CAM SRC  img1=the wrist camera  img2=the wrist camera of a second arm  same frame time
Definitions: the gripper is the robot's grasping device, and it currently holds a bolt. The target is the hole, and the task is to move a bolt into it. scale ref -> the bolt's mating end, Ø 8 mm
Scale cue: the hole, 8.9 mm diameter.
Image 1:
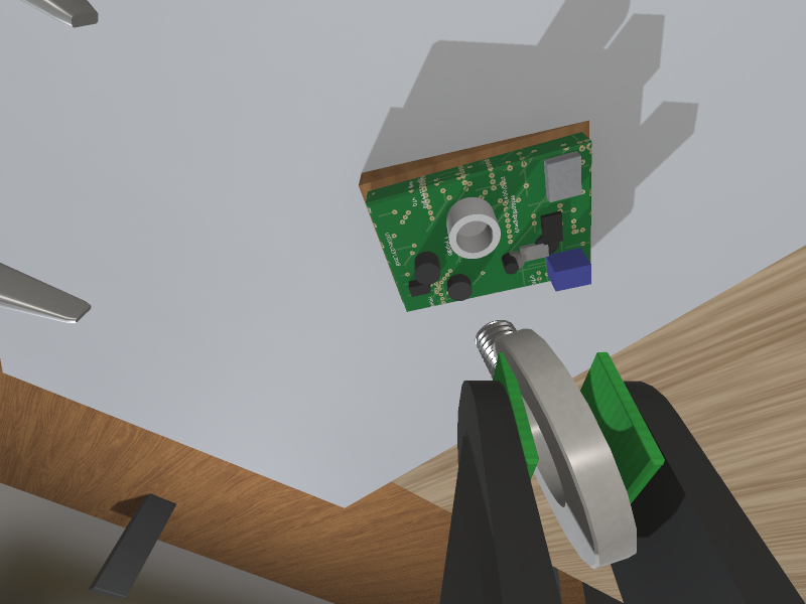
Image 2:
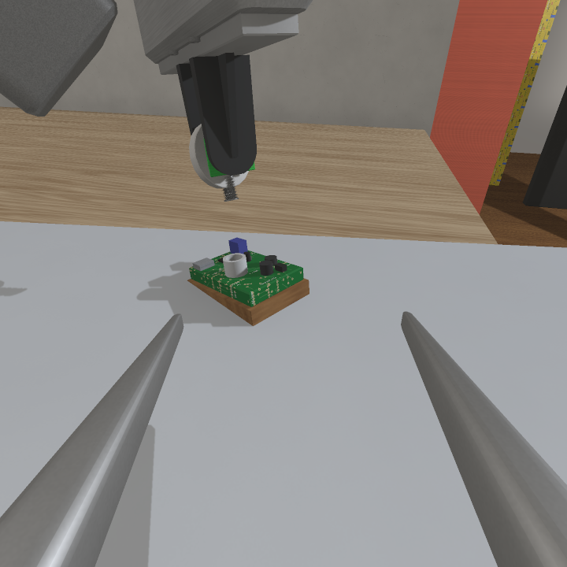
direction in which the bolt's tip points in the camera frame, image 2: [0.18, 0.95, 0.27]

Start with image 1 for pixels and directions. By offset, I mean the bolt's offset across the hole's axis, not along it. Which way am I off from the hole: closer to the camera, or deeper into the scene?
Deeper into the scene.

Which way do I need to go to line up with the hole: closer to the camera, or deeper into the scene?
Closer to the camera.
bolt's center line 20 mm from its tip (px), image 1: [543, 424]
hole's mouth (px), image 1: [474, 237]
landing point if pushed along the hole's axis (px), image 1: [473, 248]
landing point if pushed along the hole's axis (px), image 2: [239, 256]
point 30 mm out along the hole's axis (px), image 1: [496, 320]
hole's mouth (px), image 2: [234, 257]
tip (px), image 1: [494, 334]
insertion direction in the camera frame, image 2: [0.09, 0.89, 0.44]
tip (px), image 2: [231, 200]
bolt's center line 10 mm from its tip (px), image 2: [227, 180]
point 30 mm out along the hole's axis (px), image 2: [225, 202]

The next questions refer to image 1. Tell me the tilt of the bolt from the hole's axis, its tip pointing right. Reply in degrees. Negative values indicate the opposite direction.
-11

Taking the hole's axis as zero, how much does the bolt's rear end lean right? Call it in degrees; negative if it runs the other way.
11

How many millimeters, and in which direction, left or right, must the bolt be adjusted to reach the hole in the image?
1.0 mm, right

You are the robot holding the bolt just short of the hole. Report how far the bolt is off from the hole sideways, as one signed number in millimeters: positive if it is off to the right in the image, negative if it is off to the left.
-1.0 mm

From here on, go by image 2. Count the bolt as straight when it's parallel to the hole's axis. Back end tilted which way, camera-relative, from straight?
Away from the camera.
